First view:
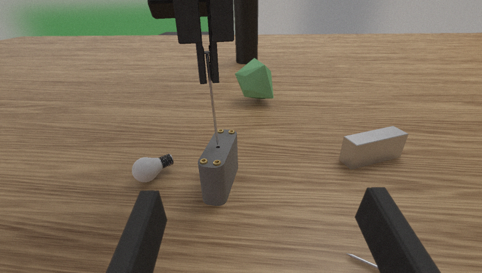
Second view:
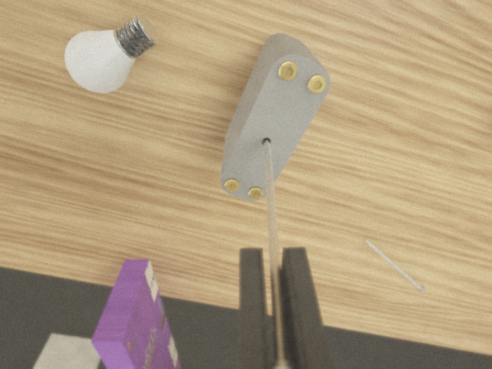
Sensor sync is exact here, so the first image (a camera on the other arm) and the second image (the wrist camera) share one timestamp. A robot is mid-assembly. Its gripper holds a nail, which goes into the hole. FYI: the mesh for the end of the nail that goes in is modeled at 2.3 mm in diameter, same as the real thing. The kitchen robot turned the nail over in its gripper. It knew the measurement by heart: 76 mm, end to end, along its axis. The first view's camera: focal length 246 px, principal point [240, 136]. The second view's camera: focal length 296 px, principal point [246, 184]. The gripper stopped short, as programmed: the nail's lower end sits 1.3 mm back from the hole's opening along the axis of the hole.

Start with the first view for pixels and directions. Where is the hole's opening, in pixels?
[217, 147]
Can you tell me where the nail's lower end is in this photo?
[217, 144]
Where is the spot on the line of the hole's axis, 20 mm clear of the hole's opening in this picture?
[216, 126]
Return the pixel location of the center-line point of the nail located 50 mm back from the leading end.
[211, 88]
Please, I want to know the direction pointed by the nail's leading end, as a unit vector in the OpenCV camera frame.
[0.05, 0.85, 0.53]
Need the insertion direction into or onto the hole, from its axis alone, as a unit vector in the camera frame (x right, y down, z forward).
[0.02, 0.86, 0.50]
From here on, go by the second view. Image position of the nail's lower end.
[266, 140]
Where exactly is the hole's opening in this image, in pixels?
[266, 141]
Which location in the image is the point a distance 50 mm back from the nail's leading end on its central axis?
[273, 246]
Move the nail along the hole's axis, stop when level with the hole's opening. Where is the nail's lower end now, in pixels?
[266, 138]
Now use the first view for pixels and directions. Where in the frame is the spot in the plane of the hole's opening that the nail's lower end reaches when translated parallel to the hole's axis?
[217, 146]
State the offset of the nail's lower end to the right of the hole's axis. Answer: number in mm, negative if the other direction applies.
0
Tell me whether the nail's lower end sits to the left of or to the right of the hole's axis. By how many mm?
0 mm
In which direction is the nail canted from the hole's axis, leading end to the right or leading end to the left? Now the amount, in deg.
right, 1.6°
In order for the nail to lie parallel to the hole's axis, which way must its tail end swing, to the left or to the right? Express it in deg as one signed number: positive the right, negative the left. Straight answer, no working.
1.6
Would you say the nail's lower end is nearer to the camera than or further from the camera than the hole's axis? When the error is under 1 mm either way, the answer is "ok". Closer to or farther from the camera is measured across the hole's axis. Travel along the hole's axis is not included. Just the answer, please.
further
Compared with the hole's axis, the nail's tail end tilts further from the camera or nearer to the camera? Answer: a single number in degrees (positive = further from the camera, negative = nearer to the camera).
-1.4
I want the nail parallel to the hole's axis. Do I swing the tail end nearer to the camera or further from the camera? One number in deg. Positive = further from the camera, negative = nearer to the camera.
1.4
